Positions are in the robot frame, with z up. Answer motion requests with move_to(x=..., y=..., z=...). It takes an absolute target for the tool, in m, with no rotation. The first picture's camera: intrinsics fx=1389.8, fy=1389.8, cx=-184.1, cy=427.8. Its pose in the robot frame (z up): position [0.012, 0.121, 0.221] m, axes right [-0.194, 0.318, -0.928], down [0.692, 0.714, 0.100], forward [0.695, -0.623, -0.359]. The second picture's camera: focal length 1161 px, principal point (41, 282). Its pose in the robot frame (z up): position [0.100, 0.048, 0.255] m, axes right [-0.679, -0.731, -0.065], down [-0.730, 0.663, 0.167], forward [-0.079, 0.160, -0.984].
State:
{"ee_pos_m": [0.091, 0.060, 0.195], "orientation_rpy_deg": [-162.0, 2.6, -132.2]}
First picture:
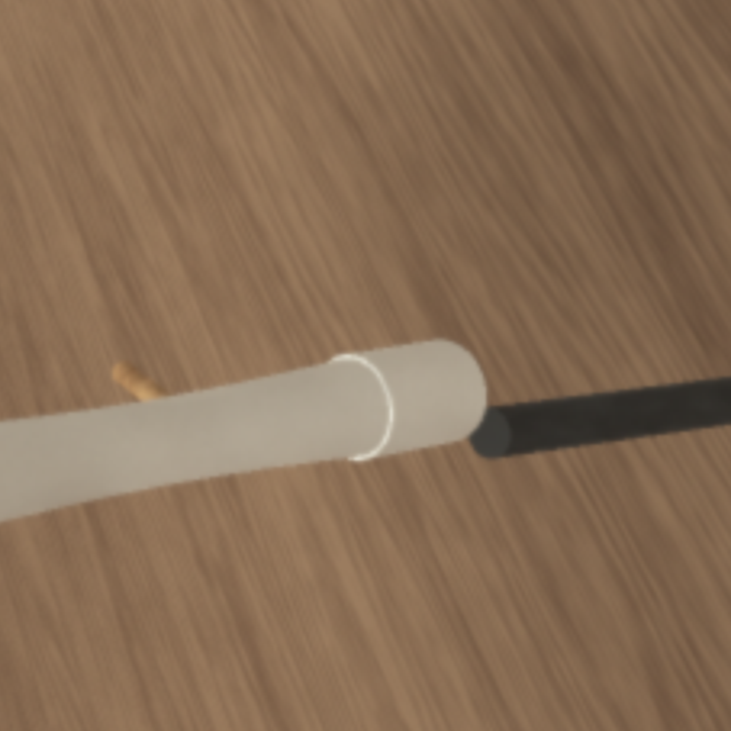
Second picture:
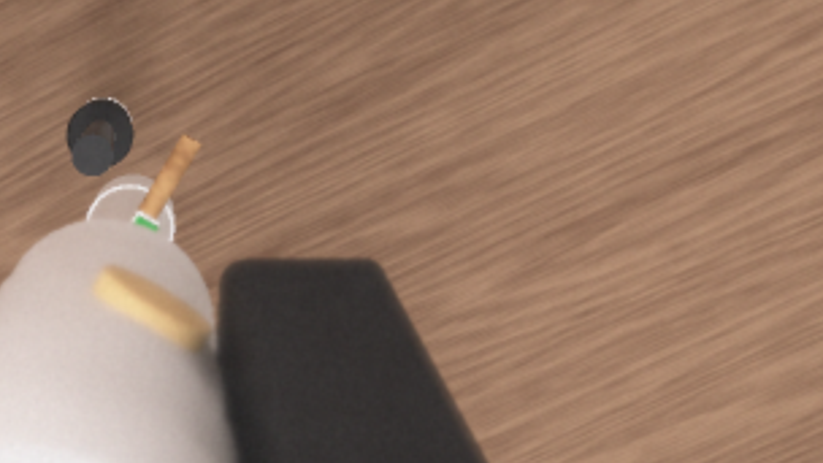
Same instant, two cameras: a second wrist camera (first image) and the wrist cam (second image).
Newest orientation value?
[-162.0, 2.6, -132.2]

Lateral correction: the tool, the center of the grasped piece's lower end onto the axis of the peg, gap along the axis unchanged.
move_to(x=0.099, y=0.059, z=0.195)

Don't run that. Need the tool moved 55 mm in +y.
move_to(x=0.091, y=0.115, z=0.195)
